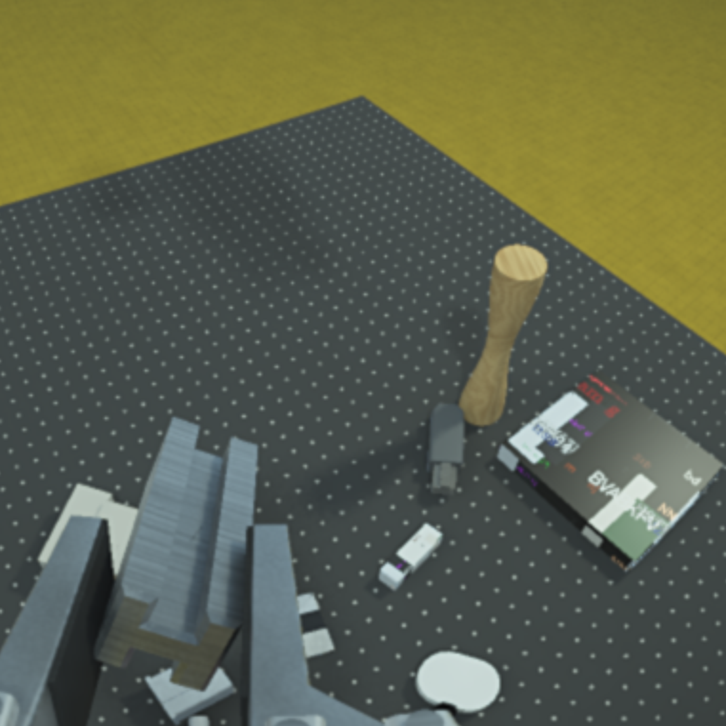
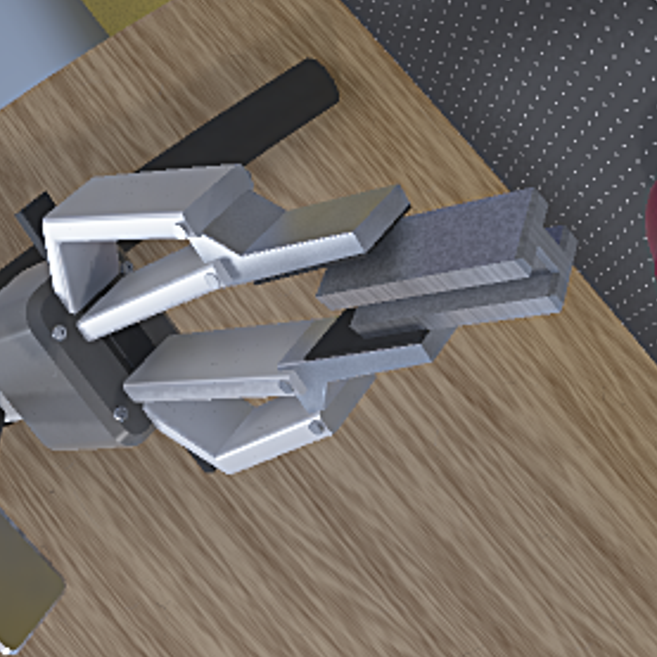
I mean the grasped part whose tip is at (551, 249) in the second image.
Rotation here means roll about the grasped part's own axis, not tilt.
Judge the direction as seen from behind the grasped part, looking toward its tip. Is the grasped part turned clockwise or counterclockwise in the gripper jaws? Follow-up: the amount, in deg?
Clockwise, 20°

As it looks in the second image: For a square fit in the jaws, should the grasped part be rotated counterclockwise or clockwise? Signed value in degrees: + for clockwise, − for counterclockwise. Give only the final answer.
20

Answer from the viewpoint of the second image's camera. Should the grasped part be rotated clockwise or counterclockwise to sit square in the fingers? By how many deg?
Clockwise, 20°

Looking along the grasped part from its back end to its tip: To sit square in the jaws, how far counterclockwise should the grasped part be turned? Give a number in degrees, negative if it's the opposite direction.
20
